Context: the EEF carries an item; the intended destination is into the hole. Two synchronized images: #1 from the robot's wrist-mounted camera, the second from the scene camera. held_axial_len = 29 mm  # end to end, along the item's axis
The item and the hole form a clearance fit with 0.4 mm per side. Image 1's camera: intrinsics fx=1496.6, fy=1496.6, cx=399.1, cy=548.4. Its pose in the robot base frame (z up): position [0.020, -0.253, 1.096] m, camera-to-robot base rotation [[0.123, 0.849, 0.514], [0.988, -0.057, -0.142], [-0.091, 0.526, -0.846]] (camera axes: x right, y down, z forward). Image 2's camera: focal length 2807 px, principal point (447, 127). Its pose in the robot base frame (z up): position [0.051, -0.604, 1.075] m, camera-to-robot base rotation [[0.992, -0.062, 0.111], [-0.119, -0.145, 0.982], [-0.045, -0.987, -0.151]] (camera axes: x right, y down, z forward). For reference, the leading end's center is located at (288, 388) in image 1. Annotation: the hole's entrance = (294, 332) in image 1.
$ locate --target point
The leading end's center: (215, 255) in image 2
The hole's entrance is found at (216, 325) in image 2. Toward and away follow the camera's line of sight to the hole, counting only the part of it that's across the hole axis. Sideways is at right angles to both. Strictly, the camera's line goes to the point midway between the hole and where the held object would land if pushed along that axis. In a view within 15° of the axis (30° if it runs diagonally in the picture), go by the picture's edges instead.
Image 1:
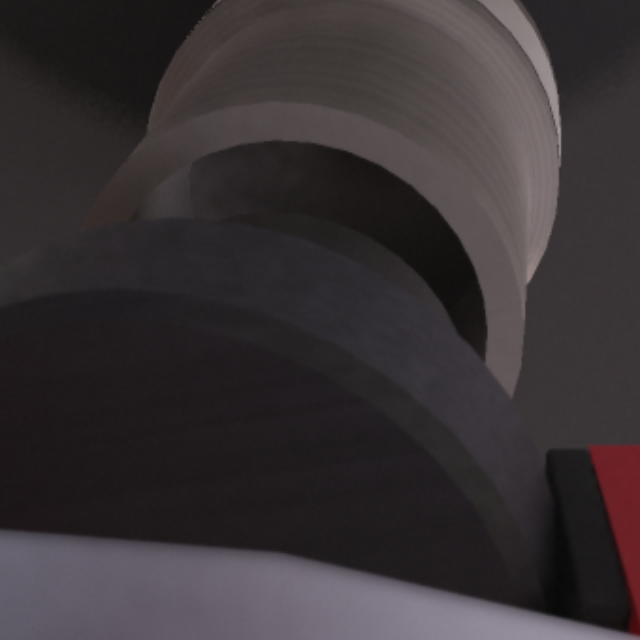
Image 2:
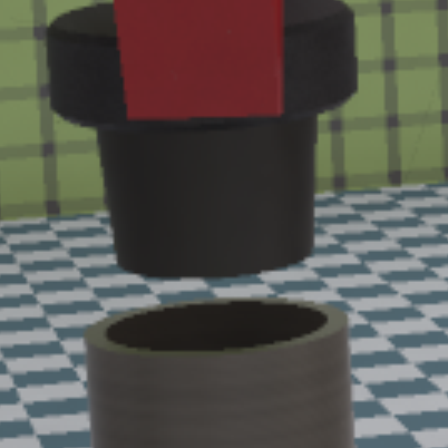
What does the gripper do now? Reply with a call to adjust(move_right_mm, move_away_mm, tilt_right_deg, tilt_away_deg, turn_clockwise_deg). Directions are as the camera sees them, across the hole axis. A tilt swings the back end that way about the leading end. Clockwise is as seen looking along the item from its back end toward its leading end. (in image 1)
adjust(-0.9, 0.1, 2, -1, 0)
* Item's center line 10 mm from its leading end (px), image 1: (255, 462)
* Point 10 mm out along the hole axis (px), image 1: (270, 396)
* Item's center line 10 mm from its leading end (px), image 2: (209, 173)
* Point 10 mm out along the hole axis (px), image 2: (211, 243)
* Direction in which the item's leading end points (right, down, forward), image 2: [0.05, 0.98, 0.19]
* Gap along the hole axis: 8 mm
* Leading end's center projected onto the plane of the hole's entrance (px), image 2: (219, 323)
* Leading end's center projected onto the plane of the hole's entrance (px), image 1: (307, 336)
